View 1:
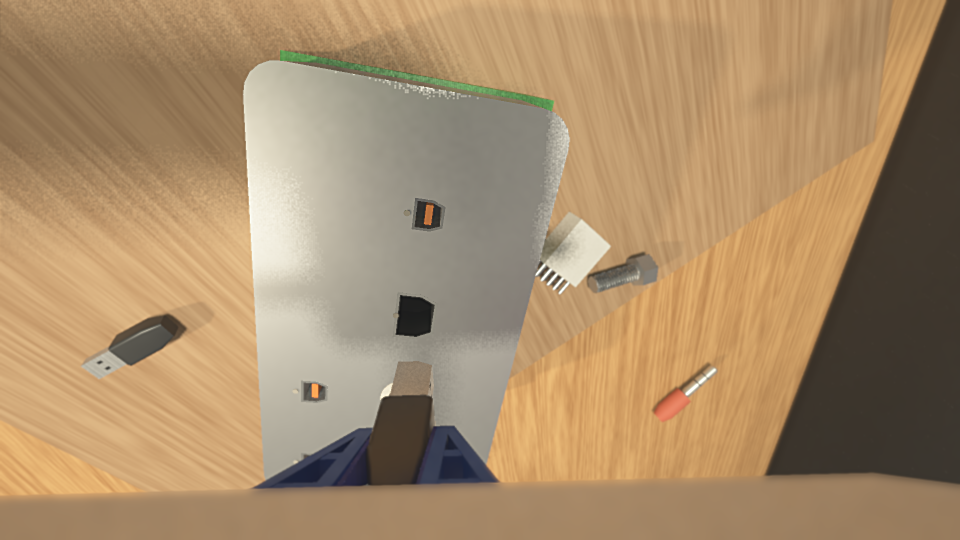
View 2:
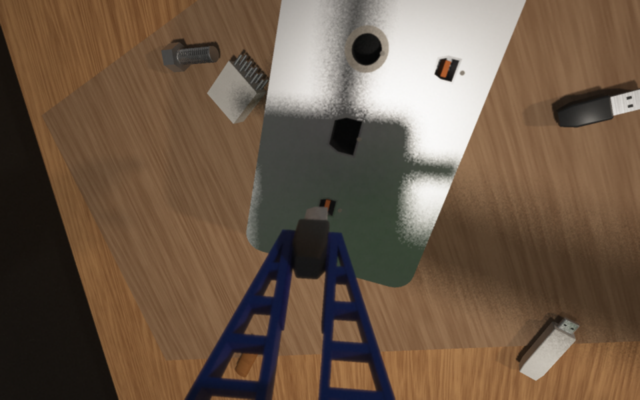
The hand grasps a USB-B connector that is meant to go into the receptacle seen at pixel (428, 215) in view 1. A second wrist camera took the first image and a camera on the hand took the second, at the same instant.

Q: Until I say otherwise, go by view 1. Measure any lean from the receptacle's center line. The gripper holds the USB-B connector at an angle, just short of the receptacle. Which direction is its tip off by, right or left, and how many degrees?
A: Right, 4 degrees

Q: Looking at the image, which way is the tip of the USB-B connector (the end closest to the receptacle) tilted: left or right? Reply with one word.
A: right

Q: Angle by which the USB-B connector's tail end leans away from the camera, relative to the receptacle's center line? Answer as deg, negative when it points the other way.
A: 0

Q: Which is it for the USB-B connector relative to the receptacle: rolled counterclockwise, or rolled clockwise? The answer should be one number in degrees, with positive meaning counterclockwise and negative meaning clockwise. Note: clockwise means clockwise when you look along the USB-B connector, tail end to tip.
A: 12

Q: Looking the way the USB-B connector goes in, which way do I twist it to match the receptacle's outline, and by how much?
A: Clockwise, 12°

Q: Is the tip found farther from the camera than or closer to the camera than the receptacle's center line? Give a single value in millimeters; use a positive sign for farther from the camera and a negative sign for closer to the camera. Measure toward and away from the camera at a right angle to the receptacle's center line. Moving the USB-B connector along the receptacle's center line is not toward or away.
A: 20.2

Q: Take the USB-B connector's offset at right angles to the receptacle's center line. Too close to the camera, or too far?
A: Too far.
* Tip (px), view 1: (416, 375)
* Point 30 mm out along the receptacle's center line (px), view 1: (426, 254)
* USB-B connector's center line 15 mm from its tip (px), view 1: (407, 426)
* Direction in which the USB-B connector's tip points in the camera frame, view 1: [0.00, -0.42, 0.91]
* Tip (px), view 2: (317, 216)
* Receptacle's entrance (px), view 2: (326, 206)
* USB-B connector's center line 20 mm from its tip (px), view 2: (311, 246)
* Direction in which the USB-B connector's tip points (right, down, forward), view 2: [0.08, -0.42, 0.91]
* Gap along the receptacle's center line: 51.1 mm
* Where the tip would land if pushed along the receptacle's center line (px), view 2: (334, 169)
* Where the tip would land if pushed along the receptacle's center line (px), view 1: (423, 273)

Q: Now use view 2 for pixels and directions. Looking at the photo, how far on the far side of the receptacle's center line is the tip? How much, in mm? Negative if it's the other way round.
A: -20.1

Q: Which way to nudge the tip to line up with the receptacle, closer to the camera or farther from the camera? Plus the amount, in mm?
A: 20.1 mm farther
